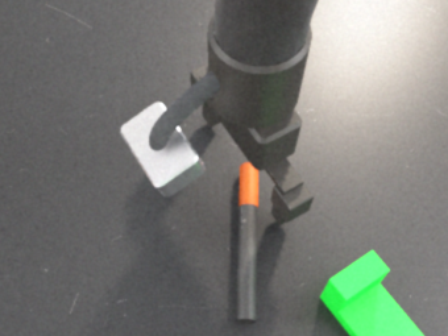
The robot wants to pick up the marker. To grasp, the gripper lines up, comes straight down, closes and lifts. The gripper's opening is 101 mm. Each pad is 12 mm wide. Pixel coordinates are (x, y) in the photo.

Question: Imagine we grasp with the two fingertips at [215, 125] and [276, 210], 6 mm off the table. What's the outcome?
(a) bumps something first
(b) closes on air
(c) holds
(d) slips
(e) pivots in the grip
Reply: d
